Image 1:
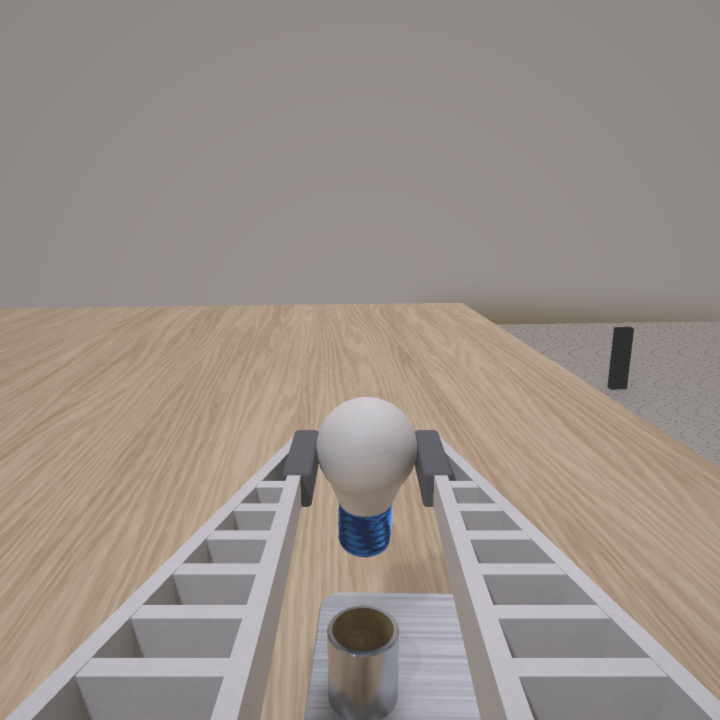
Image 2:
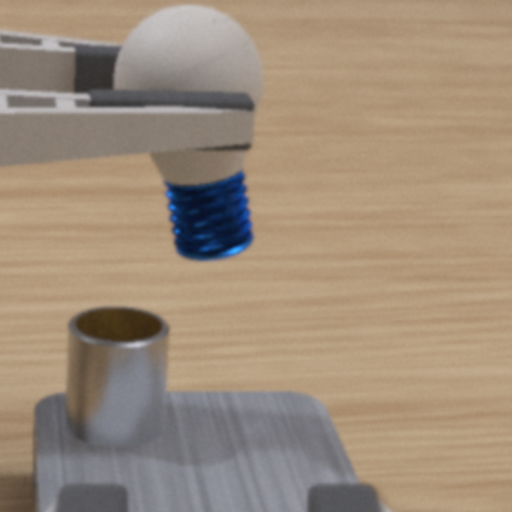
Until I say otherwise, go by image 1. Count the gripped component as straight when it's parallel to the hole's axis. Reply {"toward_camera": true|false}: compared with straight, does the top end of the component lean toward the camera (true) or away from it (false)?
{"toward_camera": true}

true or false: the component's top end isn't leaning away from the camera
true

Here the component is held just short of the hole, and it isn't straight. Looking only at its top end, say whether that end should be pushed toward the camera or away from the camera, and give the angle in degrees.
Away from the camera, 11.9°

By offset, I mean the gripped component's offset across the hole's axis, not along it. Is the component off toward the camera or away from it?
away
